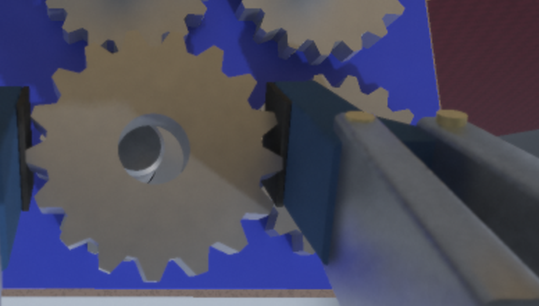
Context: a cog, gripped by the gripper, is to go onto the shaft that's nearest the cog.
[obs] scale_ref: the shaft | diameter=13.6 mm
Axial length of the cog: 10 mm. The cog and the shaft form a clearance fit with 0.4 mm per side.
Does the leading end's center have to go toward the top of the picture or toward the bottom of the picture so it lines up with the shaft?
Up
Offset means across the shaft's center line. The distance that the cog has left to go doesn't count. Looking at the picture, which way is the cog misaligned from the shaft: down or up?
Down
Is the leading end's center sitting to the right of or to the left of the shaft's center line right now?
Right
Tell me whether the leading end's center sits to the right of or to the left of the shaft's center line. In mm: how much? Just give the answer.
Right, 2.2 mm
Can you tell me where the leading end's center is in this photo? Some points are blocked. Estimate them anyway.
(149,158)
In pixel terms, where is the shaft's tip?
(135,146)
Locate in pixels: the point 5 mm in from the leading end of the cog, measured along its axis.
(151,153)
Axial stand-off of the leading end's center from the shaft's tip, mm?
Unclear when looking along the axis: roughly 0 to 13 mm. A side view would help.
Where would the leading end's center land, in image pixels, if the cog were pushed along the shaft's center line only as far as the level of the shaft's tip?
(145,165)
